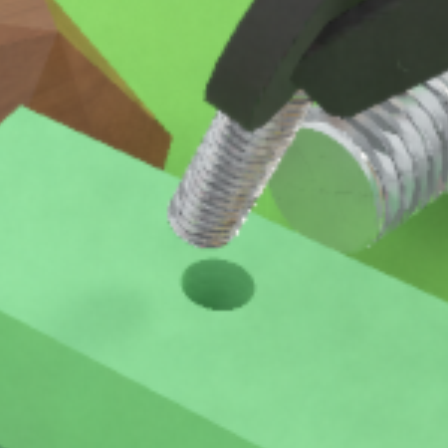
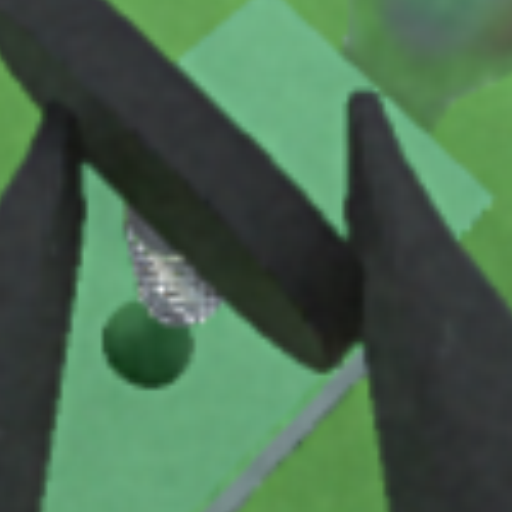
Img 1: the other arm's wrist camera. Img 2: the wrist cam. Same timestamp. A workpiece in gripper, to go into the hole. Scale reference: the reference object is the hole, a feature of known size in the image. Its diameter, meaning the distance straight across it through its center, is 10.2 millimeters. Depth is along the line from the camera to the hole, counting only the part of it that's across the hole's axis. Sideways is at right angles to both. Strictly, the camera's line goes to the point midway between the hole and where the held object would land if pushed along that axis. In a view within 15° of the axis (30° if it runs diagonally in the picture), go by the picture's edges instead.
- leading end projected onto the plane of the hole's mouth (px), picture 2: (165, 315)
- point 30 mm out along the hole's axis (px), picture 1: (250, 113)
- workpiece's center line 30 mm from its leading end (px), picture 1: (284, 72)
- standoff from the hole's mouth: 10.4 mm
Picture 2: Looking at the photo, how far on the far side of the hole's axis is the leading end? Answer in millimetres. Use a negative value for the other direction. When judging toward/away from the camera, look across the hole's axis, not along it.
3.8
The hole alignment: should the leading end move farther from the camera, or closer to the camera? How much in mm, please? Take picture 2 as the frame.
closer, 3.8 mm
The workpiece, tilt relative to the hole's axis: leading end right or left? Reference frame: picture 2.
right
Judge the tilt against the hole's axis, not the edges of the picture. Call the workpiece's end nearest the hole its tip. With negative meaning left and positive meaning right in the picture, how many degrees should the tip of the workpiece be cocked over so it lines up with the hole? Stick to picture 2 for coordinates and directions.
-6°
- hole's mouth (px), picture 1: (217, 284)
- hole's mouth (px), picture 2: (148, 342)
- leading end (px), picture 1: (201, 221)
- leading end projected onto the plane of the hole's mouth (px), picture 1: (191, 276)
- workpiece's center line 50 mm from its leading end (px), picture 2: (171, 148)
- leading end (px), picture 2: (182, 280)
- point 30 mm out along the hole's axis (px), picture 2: (201, 237)
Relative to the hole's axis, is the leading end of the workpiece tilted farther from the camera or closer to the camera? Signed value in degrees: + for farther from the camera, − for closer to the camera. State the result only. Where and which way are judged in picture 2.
13
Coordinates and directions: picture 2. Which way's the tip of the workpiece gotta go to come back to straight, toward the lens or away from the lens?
Toward
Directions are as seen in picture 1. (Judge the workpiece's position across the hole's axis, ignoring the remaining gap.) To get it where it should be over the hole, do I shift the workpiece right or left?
right
